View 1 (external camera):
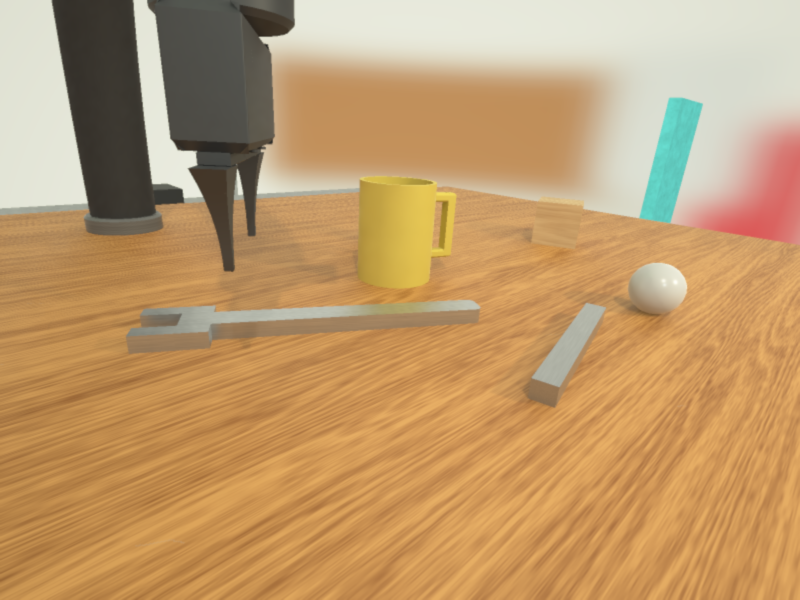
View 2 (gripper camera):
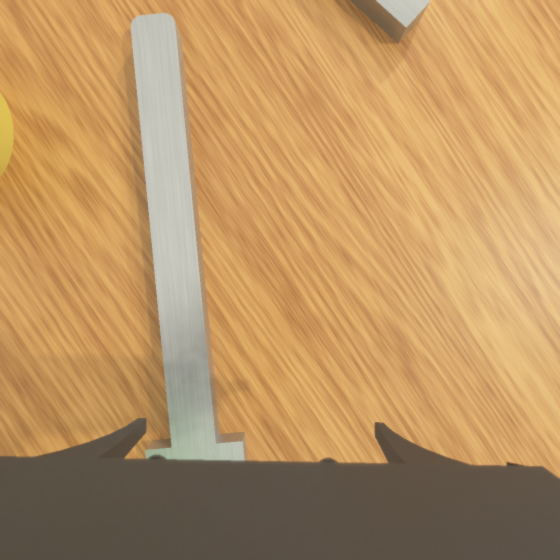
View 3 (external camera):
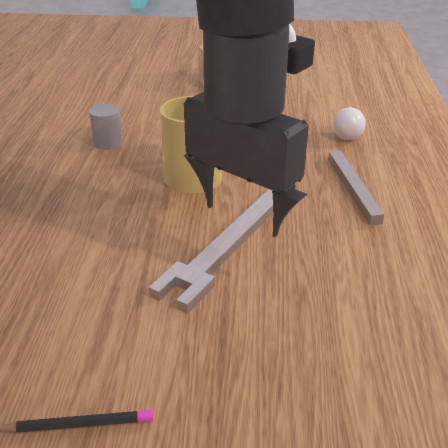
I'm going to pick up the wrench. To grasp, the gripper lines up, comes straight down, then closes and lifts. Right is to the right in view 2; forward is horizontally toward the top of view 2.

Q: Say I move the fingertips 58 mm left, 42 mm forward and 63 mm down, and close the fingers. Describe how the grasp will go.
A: It's held firmly, and lifts cleanly.

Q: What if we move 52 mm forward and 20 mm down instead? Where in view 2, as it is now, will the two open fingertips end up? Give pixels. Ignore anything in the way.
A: (163, 272) and (363, 274)

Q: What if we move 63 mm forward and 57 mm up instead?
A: (53, 214) and (434, 218)

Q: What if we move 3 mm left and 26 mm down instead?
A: (160, 402) and (353, 405)

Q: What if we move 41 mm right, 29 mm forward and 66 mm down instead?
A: (273, 320) and (430, 322)
